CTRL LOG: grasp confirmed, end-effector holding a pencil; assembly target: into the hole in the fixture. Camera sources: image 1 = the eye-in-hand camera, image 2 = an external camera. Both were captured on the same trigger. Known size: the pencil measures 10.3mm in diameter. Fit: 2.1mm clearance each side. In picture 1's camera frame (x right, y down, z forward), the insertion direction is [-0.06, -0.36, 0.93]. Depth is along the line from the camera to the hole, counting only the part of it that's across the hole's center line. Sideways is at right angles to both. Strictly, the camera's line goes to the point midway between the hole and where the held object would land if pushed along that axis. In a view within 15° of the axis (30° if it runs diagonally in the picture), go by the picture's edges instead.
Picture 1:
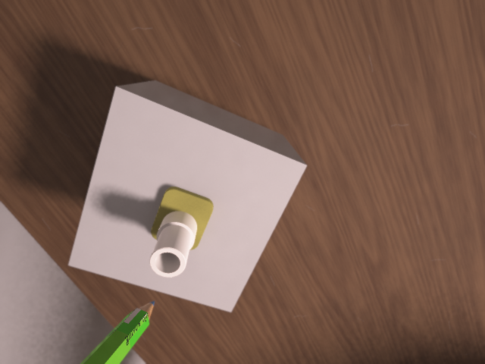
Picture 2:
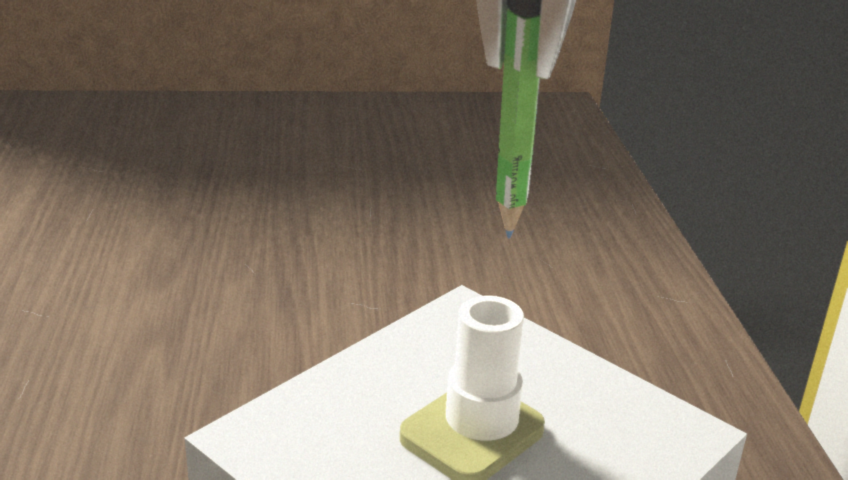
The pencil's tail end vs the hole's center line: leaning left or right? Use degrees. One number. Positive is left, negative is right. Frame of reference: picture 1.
11
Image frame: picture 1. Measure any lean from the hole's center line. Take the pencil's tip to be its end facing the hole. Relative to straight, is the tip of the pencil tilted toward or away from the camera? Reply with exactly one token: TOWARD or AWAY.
AWAY
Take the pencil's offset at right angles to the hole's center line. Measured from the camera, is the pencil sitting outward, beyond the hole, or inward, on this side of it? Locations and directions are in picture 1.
Outward
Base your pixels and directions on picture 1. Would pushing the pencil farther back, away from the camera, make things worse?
Yes
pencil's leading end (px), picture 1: [153, 302]
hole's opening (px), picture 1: [167, 262]
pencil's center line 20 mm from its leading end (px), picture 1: [137, 320]
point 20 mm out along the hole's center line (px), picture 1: [160, 286]
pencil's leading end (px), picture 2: [508, 237]
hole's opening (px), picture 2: [491, 312]
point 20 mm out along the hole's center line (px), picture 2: [496, 259]
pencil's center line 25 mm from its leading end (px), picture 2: [513, 183]
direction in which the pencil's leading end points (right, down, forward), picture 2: [0.01, 0.63, 0.78]
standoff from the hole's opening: 26.3 mm
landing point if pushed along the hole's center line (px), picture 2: [502, 307]
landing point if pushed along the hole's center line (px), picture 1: [164, 269]
